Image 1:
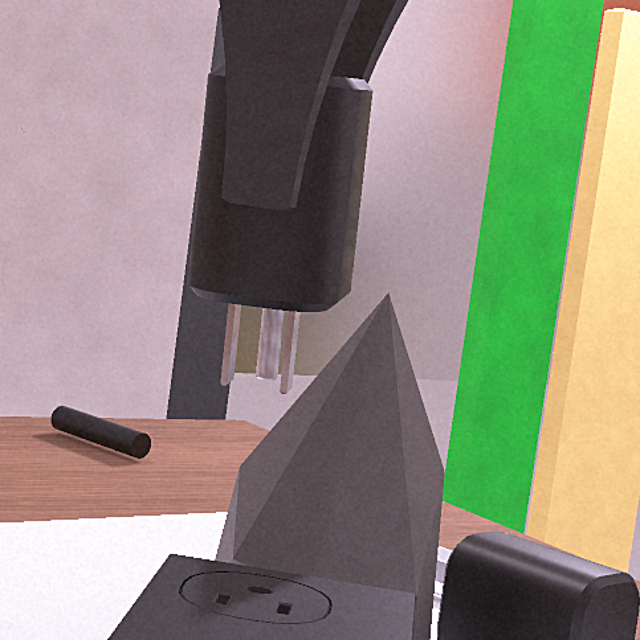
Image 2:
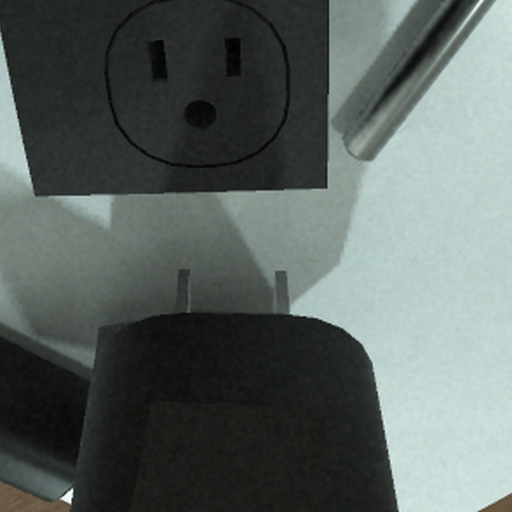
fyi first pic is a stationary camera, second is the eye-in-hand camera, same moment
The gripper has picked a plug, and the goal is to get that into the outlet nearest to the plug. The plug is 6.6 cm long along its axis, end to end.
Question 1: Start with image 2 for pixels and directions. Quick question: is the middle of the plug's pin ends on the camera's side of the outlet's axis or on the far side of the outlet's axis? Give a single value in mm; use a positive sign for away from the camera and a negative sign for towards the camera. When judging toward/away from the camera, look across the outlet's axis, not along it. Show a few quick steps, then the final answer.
Image 2: tip at [231, 314], outlet at [197, 86]
Image 1: tip at [261, 383], outlet at [256, 596]
Let g be the gap along the axis, d the offset away from image 2's camera, and s the offset to the right in image 2
s ≈ 7.4 mm
In image 2 it looks 30.5 mm out along the axis: 0.49 g + 0.87 d - 0.05 s = 30.5
In image 1 it looks 44.6 mm out along the axis: 0.96 g + 0.27 d + 0.06 s = 44.6
Solving: g = 42.8 mm, d = 11.4 mm
Final answer: +11.4
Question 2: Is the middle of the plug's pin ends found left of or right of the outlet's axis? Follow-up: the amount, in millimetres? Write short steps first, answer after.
Tip at [231, 314], outlet at [197, 86]
Gap along the axis ≈ 42.8 mm
Pushed straight in, it lands at [236, 143]
Its miss has a component of 42.3 px right
Scale that way ≈ 5.72 px/mm
Offset = 42.3 / 5.72 = 7.4 mm
Final answer: 7.4 mm right
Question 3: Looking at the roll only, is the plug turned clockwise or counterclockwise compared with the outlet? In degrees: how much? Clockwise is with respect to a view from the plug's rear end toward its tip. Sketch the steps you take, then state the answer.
Across its tip, its midline runs from [179, 313] to [282, 315]
Matched to the outlet, that would run from [179, 316] to [282, 312]
So it's rolled about 4° clockwise
Final answer: 4° clockwise
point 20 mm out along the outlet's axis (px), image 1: [268, 503]
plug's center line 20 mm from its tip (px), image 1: [270, 291]
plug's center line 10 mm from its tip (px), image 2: [231, 366]
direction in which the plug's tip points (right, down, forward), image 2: [-0.03, -0.50, 0.87]
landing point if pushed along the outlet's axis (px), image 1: [235, 577]
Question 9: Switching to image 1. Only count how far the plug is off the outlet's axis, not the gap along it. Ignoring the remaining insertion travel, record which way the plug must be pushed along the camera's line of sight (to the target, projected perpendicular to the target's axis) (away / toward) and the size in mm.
Toward, 12.4 mm
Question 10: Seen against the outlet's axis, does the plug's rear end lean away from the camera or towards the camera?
towards
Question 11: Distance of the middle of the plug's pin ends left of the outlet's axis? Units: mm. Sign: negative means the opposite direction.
+4.9
